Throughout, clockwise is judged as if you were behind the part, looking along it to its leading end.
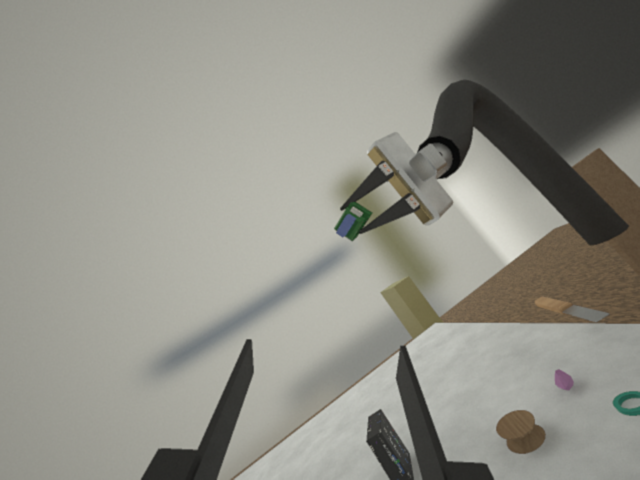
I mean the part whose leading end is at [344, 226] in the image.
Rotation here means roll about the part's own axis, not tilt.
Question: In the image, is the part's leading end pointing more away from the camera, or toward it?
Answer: Toward
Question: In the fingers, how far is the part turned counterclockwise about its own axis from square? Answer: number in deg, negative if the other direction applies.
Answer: -19
